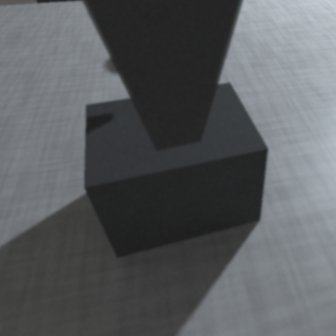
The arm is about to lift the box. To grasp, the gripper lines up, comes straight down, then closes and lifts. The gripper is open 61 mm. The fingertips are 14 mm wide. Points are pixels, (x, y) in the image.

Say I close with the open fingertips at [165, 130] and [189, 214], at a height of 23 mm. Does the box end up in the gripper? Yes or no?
Yes
